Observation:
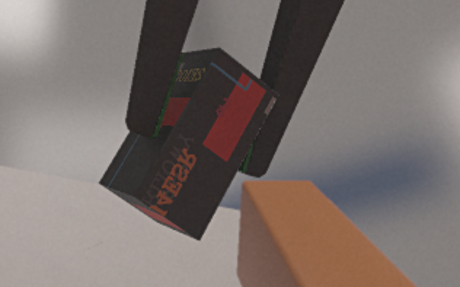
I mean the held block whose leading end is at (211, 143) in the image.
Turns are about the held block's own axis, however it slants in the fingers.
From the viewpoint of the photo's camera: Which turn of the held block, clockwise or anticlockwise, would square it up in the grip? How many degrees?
anticlockwise, 14 deg
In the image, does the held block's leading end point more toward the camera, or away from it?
toward
